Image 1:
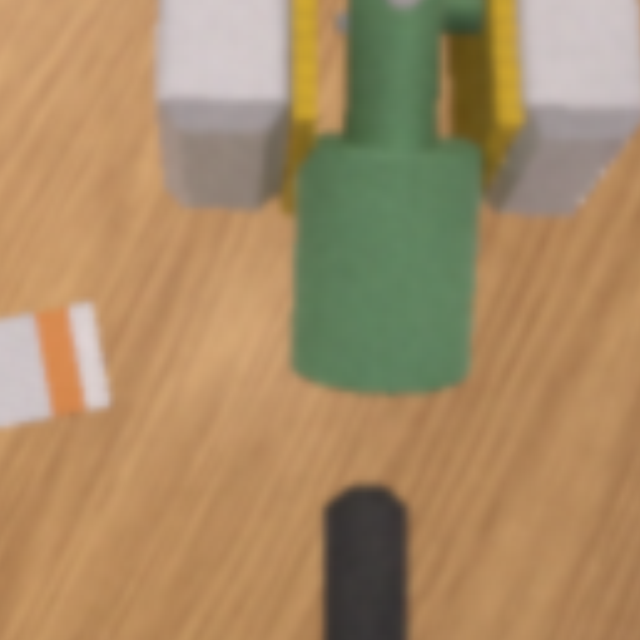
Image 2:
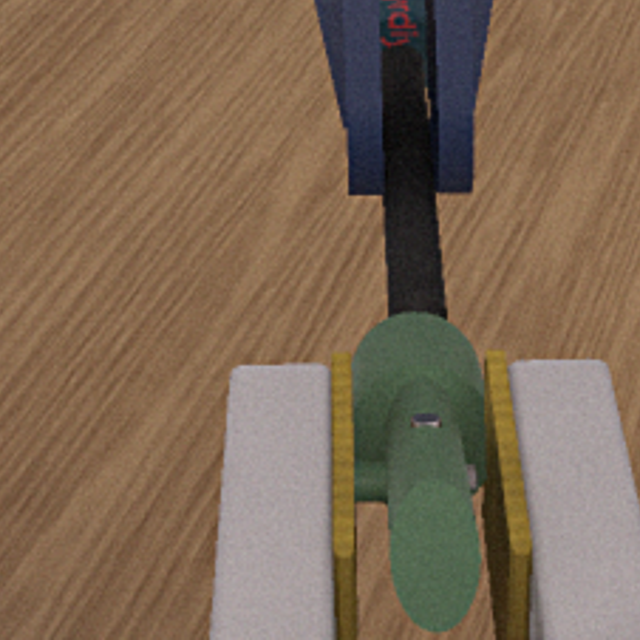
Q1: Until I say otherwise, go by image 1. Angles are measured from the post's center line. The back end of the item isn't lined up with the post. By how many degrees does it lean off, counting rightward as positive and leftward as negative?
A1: +3°
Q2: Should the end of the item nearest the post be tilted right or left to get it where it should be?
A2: right
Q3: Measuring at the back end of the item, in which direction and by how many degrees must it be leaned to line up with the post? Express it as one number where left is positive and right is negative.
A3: +3°
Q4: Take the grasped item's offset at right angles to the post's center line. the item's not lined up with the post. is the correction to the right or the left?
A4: to the left
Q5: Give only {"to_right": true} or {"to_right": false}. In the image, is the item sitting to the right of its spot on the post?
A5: {"to_right": true}
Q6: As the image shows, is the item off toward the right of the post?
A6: Yes
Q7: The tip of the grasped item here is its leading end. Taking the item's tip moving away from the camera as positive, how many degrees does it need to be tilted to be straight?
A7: -29°
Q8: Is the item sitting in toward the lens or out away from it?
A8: in
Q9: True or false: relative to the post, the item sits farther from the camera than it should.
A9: False
